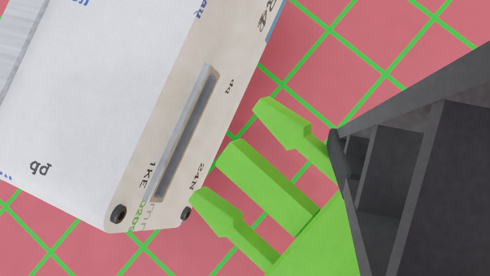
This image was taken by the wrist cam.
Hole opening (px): (186, 136)
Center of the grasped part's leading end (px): (227, 150)
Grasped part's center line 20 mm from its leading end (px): (289, 206)
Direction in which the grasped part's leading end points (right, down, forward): [-0.74, -0.66, 0.13]
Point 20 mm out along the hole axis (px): (250, 165)
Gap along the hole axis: 17.0 mm
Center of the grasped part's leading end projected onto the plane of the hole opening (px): (165, 122)
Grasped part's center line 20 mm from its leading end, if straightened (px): (303, 185)
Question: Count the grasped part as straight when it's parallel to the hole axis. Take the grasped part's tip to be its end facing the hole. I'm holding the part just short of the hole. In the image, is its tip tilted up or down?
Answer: Up
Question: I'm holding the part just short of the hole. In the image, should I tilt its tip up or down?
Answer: Down
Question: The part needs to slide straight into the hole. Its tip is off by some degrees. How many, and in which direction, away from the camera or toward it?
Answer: 2 degrees, toward the camera.
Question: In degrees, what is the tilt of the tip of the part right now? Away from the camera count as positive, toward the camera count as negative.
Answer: -2°
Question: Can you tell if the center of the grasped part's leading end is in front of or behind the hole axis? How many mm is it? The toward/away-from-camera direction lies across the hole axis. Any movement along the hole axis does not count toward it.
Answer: 15.8 mm in front
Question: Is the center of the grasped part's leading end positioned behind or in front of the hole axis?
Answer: In front
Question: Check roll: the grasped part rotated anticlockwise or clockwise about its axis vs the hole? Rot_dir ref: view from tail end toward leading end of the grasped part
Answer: Anticlockwise
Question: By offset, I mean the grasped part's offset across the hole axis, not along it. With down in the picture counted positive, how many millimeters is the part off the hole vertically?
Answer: -1.1 mm
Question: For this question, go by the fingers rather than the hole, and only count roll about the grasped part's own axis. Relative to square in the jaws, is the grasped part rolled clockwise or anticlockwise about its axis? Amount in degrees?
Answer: 2° anticlockwise
